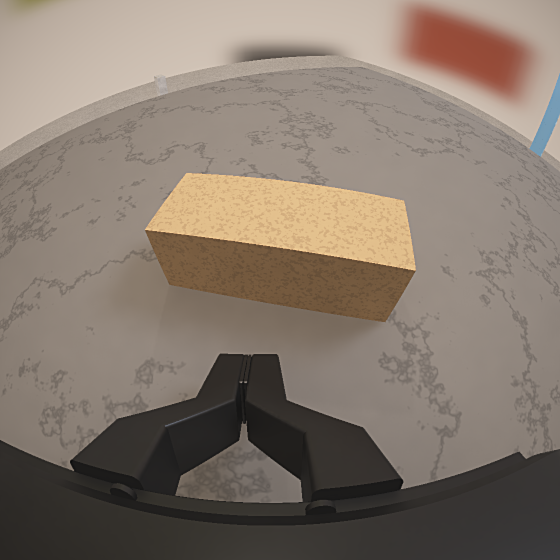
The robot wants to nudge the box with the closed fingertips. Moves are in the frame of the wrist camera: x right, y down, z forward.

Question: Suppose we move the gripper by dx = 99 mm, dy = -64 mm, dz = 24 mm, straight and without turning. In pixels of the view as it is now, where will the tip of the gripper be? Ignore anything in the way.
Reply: (450, 223)

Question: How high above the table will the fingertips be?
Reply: 34 mm

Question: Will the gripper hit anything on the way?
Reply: Yes.

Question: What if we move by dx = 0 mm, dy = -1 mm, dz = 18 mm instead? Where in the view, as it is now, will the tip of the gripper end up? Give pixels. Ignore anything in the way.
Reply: (253, 359)
